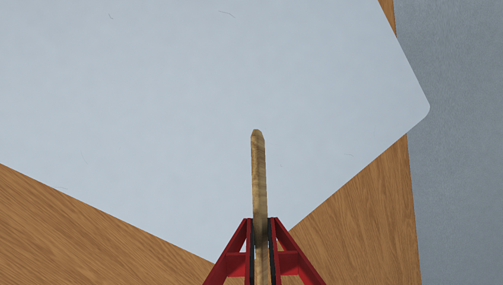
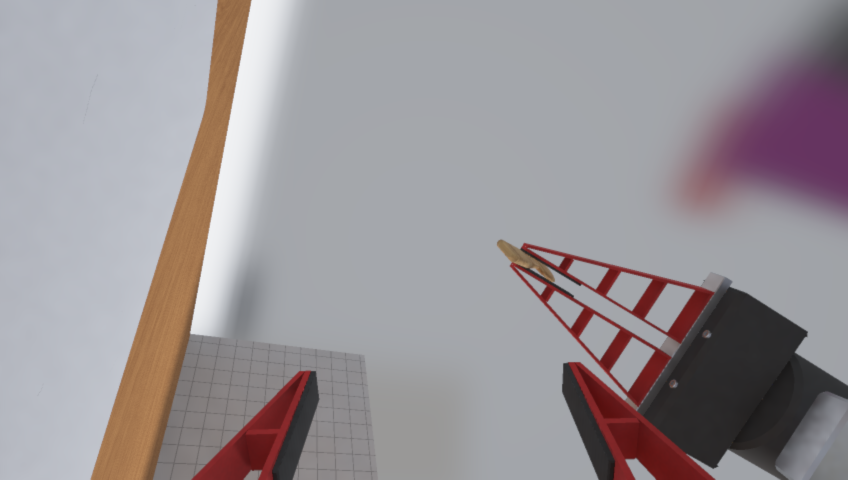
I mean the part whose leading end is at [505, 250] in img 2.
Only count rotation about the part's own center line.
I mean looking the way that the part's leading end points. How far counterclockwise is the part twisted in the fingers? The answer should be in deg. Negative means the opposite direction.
+16
